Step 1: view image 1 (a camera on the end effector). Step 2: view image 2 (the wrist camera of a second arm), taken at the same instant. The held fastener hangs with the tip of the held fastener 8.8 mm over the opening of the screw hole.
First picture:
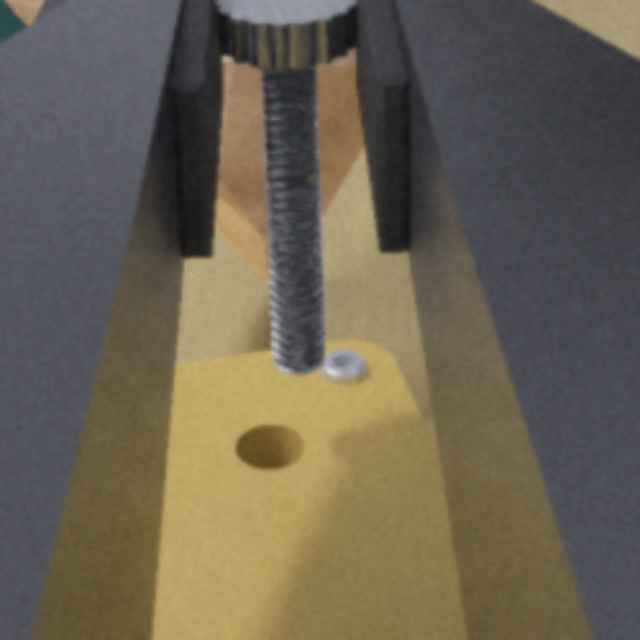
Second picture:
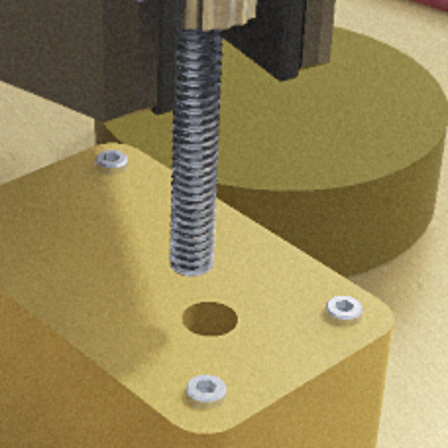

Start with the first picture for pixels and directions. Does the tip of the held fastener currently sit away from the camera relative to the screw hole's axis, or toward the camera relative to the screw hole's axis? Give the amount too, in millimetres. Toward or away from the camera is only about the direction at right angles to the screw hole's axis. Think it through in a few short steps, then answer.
The first picture: tip at (299, 361), screw hole at (270, 446)
The second picture: tip at (191, 265), screw hole at (209, 318)
Let g be the gap along the axis, d the offset away from the first picture's camera, and s the offset to the right in the first picture
s ≈ 3.0 mm
In the first picture it looks 7.2 mm out along the axis: 0.8 g + 0.61 d - 0.01 s = 7.2
In the second picture it looks 5.8 mm out along the axis: 0.79 g - 0.51 d - 0.34 s = 5.8
Solving: g = 8.8 mm, d = 0.3 mm
Answer: Away, 0.3 mm
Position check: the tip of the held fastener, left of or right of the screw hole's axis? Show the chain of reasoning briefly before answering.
Tip at (299, 361), screw hole at (270, 446)
Gap along the axis ≈ 8.8 mm
Pushed straight in, it lands at (301, 443)
Its miss has a component of 32.0 px right
Scale that way ≈ 10.8 px/mm
Offset = 32.0 / 10.8 = 3.0 mm
Answer: Right
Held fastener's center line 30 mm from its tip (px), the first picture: (288, 55)
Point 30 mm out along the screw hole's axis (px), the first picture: (257, 152)
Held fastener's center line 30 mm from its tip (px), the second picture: (199, 15)
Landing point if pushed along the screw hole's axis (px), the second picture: (189, 328)
